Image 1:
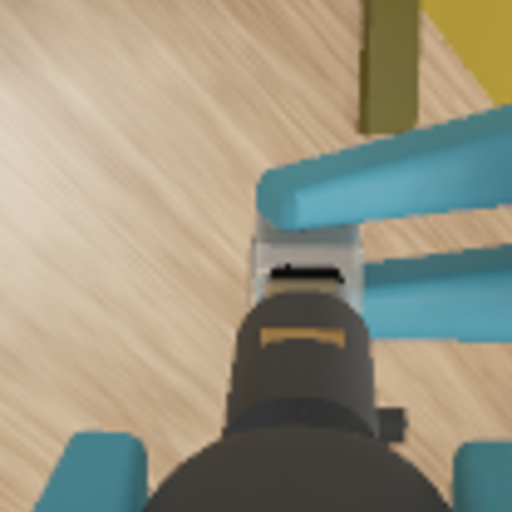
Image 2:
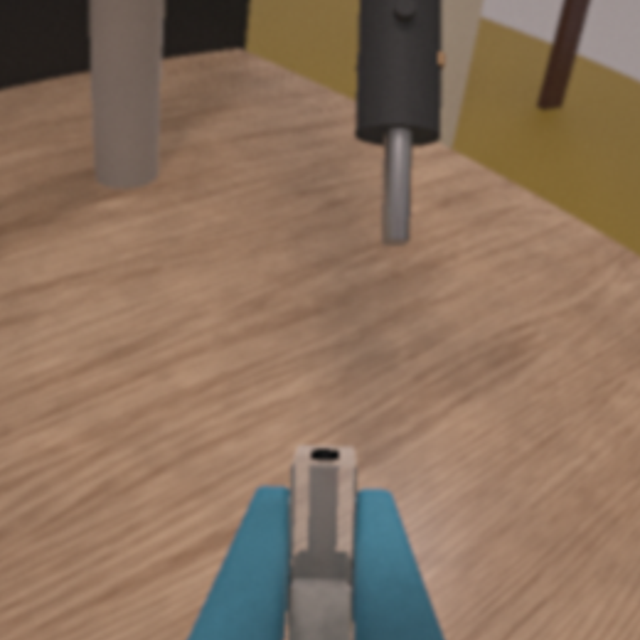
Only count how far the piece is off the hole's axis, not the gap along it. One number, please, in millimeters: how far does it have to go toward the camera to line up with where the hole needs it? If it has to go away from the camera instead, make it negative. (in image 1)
-7.9 mm
